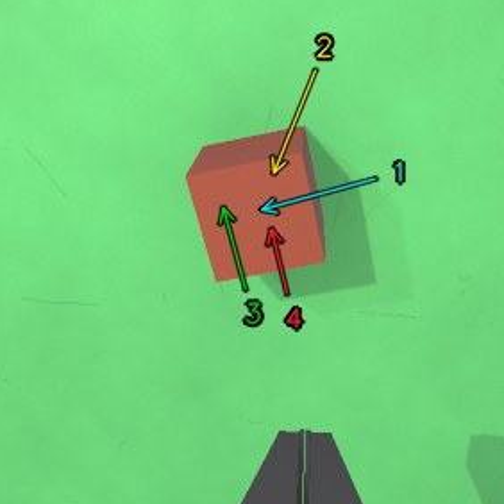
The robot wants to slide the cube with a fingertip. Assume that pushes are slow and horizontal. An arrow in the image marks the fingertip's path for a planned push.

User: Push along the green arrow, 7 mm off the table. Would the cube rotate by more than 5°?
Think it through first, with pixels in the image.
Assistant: The push goes from [245, 289] to [223, 208].
In the image, it goes mostly up.
The center of mass is at [261, 201]. Projected to the push's height, it's at [263, 191].
The push's line passes left of the center of mass.
Pushing up, left of the center of mass, turns it clockwise.
Answer: Yes.
